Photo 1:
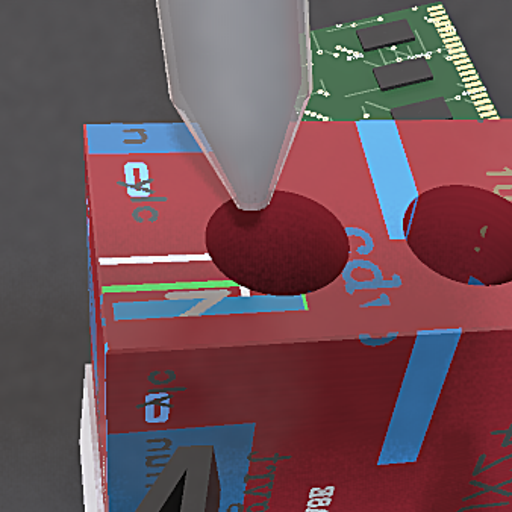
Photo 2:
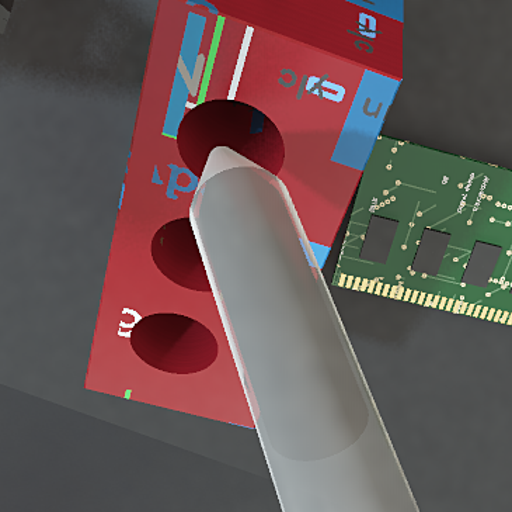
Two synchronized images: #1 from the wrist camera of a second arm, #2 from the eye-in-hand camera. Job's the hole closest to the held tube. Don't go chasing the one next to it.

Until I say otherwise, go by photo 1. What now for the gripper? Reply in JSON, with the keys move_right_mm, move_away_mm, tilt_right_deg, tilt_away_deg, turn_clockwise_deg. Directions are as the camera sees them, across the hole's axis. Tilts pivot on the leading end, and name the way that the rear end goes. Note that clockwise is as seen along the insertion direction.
{"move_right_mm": 3.6, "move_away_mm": 2.7, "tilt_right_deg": 11, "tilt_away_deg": -15, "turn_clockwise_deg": 0}
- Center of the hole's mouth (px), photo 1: [278, 241]
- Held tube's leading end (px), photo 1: [253, 202]
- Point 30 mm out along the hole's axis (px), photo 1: [307, 46]
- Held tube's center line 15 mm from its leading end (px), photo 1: [240, 83]
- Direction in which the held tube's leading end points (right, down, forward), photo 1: [0.03, 0.80, 0.60]
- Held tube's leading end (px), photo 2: [221, 156]
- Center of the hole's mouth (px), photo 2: [231, 147]
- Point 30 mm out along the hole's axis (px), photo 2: [211, 269]
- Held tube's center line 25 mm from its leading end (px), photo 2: [257, 256]
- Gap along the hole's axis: 8.7 mm
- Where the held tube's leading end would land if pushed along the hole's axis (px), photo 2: [226, 123]
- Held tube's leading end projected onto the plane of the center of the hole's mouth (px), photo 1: [247, 252]
